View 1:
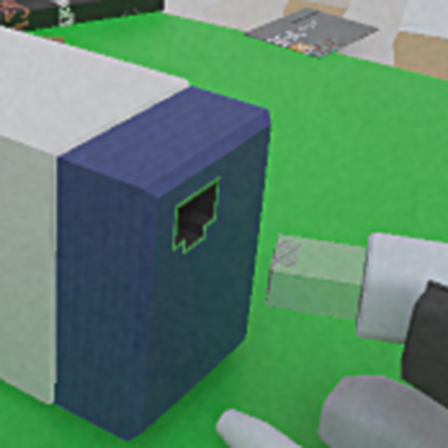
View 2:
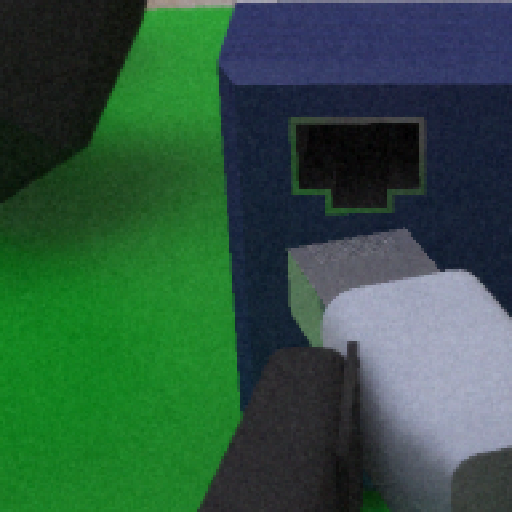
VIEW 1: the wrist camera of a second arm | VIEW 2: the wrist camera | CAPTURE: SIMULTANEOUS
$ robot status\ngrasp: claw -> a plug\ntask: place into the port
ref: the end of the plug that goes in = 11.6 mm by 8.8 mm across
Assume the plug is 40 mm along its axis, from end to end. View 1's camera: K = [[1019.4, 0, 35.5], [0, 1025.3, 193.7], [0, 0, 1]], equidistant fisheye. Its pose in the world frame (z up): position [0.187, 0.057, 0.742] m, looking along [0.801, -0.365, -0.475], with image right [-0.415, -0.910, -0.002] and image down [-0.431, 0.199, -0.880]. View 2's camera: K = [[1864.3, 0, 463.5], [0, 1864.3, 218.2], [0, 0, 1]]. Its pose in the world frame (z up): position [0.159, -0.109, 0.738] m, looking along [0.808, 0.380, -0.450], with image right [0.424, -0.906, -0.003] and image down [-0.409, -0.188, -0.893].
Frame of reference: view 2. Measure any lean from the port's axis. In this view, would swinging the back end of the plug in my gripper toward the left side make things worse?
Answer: No
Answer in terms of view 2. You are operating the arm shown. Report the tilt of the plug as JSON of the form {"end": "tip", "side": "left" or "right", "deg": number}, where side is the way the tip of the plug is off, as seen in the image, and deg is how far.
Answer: {"end": "tip", "side": "left", "deg": 21}
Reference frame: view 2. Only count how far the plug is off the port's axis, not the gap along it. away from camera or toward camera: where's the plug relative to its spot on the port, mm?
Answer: away from camera, 4.7 mm
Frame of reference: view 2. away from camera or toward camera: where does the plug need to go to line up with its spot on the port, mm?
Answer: toward camera, 4.7 mm
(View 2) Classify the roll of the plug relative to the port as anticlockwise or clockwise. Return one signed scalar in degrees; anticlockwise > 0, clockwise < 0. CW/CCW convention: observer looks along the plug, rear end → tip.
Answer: 0
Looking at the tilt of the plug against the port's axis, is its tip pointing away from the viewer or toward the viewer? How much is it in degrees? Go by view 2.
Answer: Away, 3 deg
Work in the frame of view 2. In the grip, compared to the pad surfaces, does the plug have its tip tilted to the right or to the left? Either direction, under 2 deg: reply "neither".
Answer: Left
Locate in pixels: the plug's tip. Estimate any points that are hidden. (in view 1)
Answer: [271, 269]
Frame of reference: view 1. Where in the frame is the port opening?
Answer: [196, 213]
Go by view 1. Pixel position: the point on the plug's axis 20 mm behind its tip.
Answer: [393, 288]
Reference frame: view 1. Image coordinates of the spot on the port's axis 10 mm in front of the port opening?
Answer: [248, 232]
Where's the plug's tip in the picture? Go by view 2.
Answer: [347, 268]
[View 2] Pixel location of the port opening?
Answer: [357, 156]
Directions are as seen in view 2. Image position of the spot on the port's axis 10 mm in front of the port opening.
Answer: [352, 200]
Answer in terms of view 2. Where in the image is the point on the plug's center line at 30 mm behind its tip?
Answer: [465, 430]
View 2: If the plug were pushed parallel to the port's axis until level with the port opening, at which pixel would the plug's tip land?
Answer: [355, 197]
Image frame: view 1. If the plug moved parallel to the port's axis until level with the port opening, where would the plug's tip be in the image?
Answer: [193, 238]
